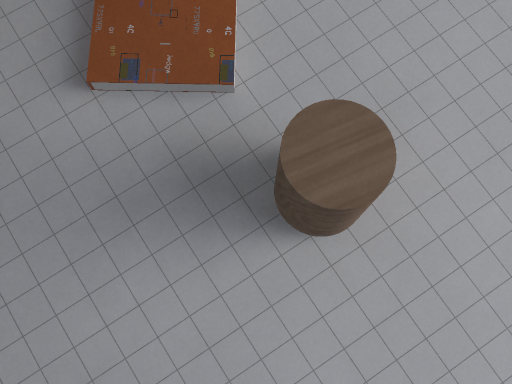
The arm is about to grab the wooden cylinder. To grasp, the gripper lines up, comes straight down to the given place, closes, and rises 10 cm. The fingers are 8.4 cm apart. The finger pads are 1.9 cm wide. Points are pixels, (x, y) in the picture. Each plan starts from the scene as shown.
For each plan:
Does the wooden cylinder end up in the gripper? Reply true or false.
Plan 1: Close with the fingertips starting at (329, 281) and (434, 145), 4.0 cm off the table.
false
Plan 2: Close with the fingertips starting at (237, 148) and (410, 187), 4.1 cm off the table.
true
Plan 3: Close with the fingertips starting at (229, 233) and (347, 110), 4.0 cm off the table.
true
